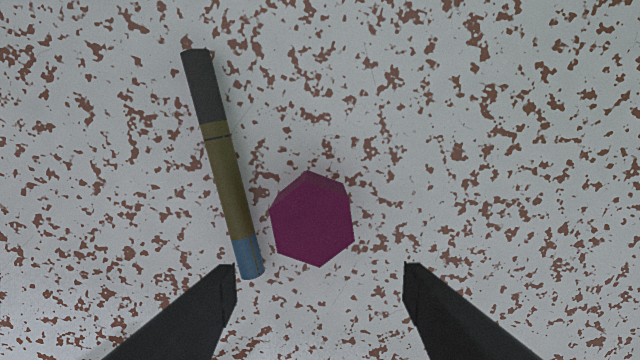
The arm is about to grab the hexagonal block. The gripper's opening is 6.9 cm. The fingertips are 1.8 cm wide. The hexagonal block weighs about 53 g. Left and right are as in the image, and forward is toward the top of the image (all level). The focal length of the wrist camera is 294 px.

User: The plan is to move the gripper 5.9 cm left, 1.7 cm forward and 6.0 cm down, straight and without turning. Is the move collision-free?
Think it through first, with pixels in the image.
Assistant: Path of the gripper's tip: (319, 281) to (220, 202)
Height above the table: 7.6 cm to 1.7 cm
After 5.8 cm, a finger hits the hexagonal block at (310, 237).
Answer: No

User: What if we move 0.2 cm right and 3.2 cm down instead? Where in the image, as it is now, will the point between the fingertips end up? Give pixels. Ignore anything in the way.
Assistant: (322, 249)

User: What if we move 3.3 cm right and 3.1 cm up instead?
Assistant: (426, 334)

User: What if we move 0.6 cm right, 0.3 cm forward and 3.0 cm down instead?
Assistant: (331, 245)

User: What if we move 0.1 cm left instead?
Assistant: (316, 281)
